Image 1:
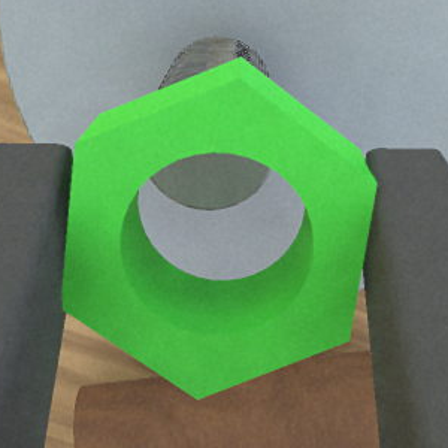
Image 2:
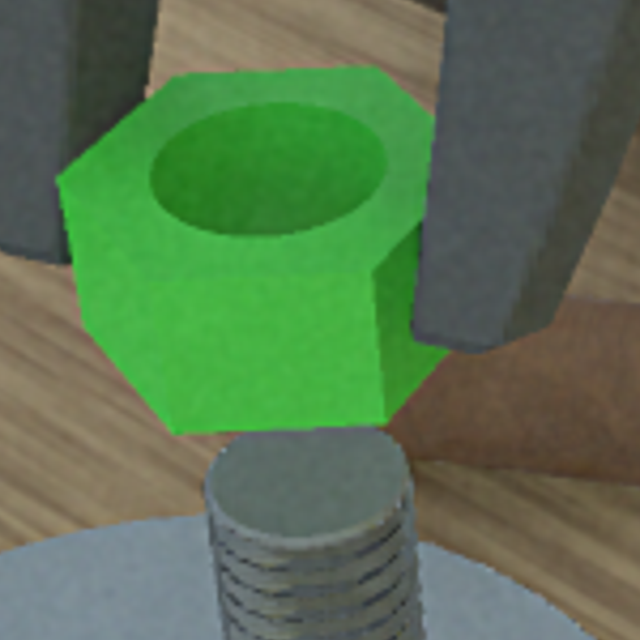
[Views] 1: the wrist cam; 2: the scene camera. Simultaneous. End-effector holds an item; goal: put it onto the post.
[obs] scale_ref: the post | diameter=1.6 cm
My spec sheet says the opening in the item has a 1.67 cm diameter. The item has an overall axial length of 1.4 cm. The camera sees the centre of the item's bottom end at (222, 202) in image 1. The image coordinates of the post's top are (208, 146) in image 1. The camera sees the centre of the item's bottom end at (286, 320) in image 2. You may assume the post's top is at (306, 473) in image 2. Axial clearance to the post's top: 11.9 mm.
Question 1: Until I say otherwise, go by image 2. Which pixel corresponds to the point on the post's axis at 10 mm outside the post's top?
(295, 368)
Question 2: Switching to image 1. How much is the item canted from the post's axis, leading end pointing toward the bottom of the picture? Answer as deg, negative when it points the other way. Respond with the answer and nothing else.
1
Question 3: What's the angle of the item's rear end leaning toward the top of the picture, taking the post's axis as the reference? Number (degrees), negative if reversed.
1
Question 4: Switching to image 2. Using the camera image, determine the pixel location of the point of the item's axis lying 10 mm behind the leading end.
(273, 209)
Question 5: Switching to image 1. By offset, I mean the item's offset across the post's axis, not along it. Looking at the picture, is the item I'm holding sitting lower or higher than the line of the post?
lower
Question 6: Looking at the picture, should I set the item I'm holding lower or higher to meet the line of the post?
higher
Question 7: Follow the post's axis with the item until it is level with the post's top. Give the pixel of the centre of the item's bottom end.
(225, 171)
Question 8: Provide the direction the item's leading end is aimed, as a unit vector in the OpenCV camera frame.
[-0.07, -0.27, 0.96]
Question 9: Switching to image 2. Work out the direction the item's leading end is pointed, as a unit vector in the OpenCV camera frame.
[0.01, 0.78, 0.63]
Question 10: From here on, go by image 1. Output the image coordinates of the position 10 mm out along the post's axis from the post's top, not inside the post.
(203, 169)
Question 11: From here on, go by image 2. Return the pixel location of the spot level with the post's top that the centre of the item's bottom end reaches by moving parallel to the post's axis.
(300, 444)
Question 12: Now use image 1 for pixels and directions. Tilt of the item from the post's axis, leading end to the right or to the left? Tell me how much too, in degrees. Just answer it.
0°
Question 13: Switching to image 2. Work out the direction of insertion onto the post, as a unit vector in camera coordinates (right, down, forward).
[0.00, 0.79, 0.62]
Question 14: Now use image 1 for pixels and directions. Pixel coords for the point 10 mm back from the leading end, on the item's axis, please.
(218, 233)
